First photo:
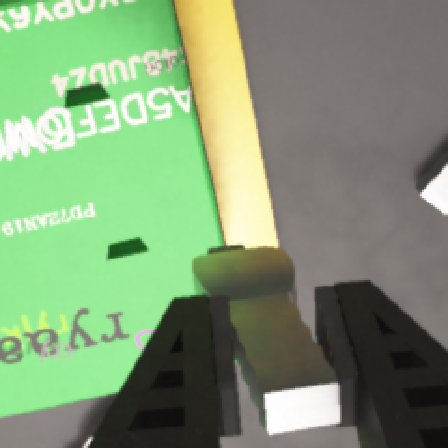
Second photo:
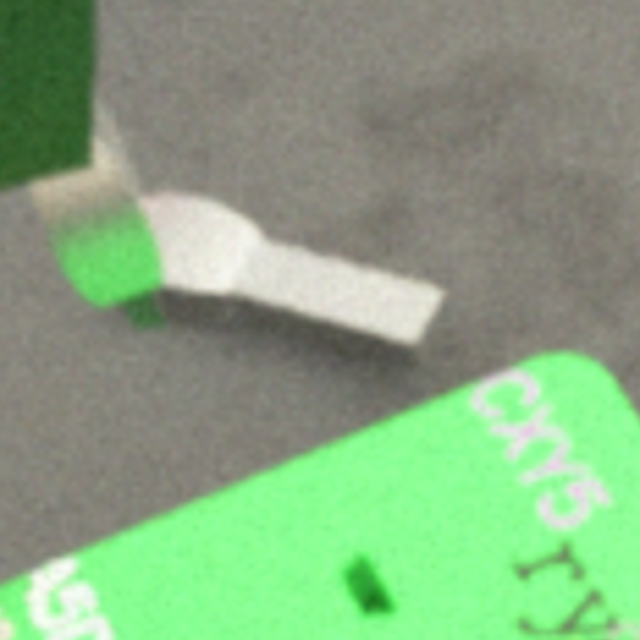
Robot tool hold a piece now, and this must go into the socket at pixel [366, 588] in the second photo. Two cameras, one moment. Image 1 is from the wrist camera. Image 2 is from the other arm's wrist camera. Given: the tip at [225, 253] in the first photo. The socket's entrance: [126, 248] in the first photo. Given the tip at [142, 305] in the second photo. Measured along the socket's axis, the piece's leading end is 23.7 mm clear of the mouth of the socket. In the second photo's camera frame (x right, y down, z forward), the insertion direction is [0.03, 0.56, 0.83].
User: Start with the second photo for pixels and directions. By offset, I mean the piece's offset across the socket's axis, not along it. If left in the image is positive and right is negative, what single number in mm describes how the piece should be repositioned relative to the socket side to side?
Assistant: -9.6 mm
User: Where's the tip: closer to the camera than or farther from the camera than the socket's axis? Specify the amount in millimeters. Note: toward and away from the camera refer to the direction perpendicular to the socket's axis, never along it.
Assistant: 13.2 mm farther
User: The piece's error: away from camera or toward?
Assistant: Away from the camera.
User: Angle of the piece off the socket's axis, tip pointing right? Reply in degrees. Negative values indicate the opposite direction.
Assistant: 5.3
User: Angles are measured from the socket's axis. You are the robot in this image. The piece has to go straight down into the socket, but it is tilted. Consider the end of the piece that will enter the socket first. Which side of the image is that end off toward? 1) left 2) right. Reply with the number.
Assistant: 2
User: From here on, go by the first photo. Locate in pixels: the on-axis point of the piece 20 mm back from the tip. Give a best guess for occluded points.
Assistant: [256, 315]
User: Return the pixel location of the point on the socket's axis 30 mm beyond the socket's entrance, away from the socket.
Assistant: [132, 349]
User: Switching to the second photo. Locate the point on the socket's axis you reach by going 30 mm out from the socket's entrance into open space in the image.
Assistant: [298, 343]
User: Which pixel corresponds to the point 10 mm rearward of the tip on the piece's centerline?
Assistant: [96, 210]
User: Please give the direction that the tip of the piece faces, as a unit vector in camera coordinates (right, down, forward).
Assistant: [0.14, 0.59, 0.80]
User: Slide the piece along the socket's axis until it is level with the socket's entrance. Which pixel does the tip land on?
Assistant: [208, 497]
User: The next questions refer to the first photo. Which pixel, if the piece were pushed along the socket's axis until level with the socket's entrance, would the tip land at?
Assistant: [208, 183]
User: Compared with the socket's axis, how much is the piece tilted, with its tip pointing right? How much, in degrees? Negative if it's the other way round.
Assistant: -4.3
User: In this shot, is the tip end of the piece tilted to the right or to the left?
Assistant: It's tilted to the left.
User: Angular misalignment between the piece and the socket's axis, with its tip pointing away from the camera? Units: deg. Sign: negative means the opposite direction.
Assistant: 5.0
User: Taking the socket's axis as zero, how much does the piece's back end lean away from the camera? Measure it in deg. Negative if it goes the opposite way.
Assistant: -5.0
